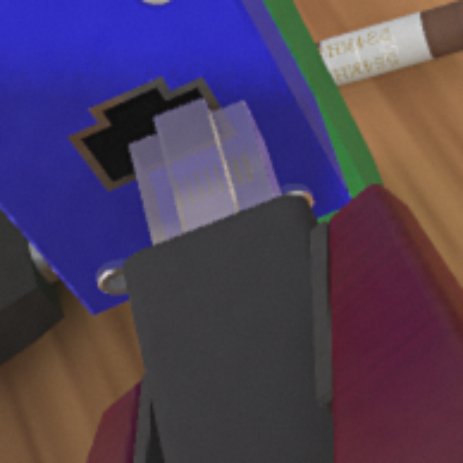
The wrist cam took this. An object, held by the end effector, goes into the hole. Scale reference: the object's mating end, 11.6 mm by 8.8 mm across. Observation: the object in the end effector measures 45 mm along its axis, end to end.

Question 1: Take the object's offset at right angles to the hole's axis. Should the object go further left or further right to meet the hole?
left
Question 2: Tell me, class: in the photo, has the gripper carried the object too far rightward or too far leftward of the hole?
It has carried it too far rightward.
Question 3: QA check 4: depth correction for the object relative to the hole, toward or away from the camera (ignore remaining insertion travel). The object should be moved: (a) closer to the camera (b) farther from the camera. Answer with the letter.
b
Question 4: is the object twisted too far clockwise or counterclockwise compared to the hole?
clockwise
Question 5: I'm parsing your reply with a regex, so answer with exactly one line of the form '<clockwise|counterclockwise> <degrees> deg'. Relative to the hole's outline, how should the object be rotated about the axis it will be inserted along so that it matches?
counterclockwise 3.5 deg
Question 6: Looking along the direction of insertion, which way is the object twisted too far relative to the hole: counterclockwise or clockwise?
clockwise
